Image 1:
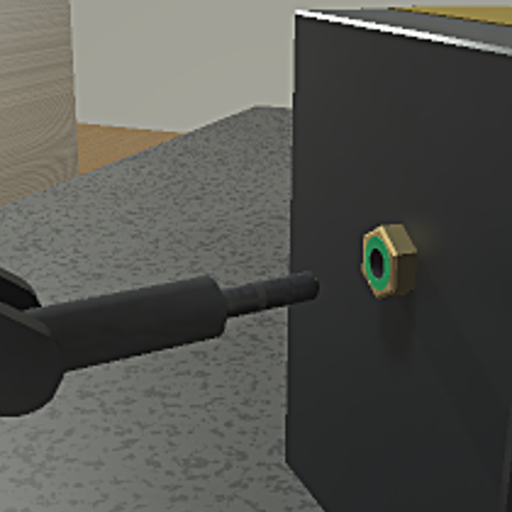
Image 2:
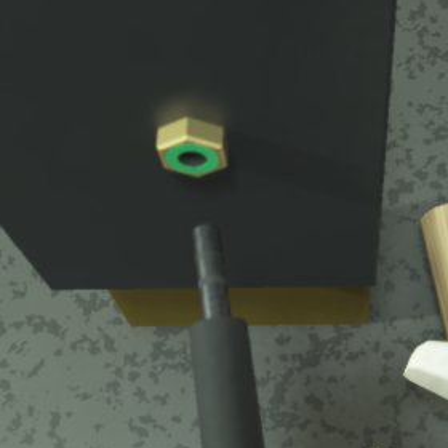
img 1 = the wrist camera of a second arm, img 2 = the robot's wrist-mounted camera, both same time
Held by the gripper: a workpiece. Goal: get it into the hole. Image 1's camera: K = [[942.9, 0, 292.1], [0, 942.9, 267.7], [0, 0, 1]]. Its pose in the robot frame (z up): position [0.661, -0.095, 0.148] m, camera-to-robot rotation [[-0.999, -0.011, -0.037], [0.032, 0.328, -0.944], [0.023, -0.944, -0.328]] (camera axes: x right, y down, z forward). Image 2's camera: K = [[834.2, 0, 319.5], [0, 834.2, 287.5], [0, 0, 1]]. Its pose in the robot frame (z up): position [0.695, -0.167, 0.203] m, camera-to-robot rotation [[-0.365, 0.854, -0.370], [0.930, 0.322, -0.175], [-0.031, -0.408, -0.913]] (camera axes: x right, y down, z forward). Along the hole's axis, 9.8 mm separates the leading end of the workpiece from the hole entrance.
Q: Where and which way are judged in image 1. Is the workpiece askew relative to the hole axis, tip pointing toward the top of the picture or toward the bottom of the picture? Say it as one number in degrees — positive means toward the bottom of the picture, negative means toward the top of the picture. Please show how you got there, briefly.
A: Tip at [313, 285]
30 mm back along its center line: [75, 335]
If it were straight, that would be at [63, 317]
The difference has a component of 18.6 px toward the bottom of the picture
At about 9.36 px/mm, that's 18.6 / 9.36 = 2.0 mm
Its rear end leans asin(2.0 / 30) = 4° that way, so its tip points toward the top of the picture
Final answer: -4

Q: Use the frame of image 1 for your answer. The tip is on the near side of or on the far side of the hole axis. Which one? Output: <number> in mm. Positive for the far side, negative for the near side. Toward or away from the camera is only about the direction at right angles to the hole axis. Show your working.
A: Image 1: tip at [313, 285], hole at [377, 263]
Image 2: tip at [205, 227], hole at [192, 159]
Let g be the gap along the axis, d the offset away from image 1's camera, and s the offset downward in image 1
s ≈ 1.7 mm
In image 1 it looks 7.9 mm out along the axis: 0.89 g + 0.46 d = 7.9
In image 2 it looks 2.3 mm across the axis (right is positive): -0.83 d + 0.55 s = 2.3
Solving: g = 9.7 mm, d = -1.6 mm
Final answer: -1.6

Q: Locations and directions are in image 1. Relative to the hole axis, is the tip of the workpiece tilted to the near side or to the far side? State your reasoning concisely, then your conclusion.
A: If it were straight, the workpiece would be seen about 67° from end-on
It's seen about 58° from end-on
Its rear end leans 67 - 58 = 9° to the near side, so its tip points to the far side
Final answer: Far side

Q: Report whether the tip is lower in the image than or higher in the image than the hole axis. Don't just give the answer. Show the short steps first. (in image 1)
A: Tip at [313, 285], hole at [377, 263]
Gap along the axis ≈ 9.8 mm
Pushed straight in, it lands at [384, 275]
Its miss has a component of 13.3 px toward the bottom of the picture
Scale that way ≈ 7.95 px/mm
Offset = 13.3 / 7.95 = 1.7 mm
Final answer: Lower

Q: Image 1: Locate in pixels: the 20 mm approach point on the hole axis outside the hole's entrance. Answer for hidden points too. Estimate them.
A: [228, 281]

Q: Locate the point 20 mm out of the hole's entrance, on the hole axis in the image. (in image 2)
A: [182, 297]

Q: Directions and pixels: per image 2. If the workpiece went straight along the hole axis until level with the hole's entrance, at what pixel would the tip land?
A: [209, 162]

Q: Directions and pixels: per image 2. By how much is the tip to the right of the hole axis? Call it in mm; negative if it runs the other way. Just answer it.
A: 2.3

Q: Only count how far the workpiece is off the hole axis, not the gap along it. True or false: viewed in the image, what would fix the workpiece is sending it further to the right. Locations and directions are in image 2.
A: False
